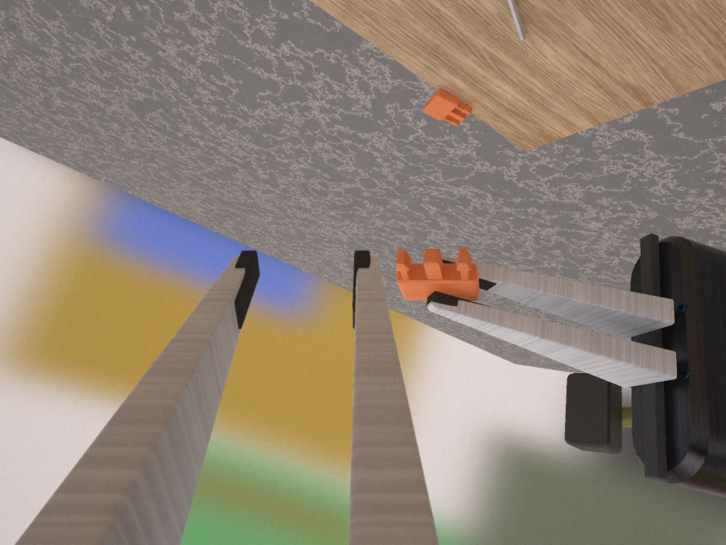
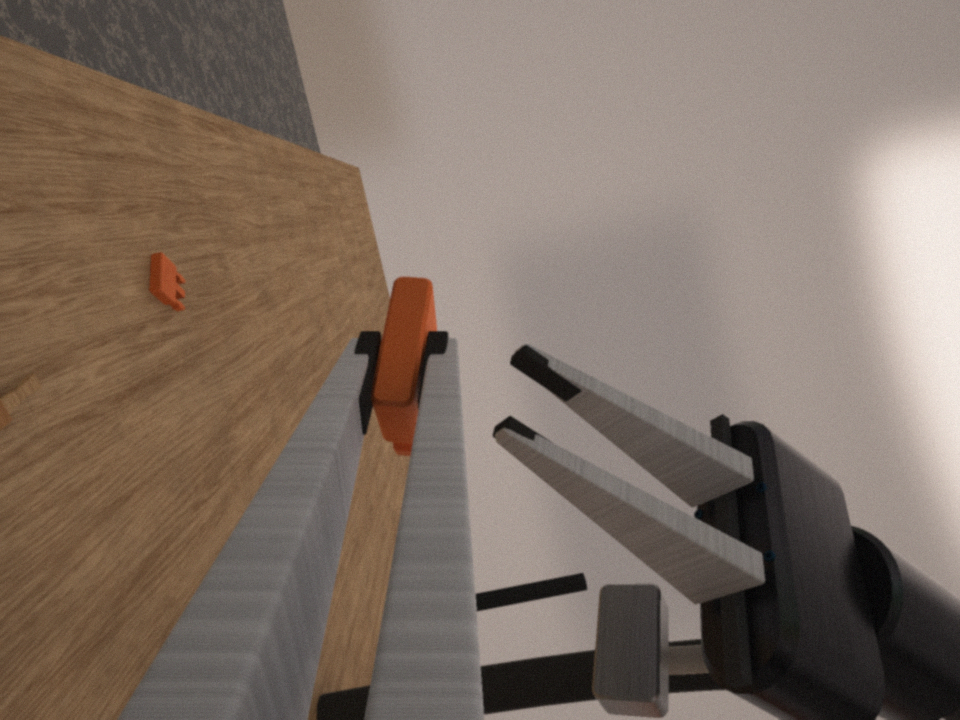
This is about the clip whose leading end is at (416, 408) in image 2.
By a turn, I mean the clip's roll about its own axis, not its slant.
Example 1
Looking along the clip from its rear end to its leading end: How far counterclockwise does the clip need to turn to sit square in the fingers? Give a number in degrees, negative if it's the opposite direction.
5

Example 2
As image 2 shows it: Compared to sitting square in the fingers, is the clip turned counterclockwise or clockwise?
Clockwise
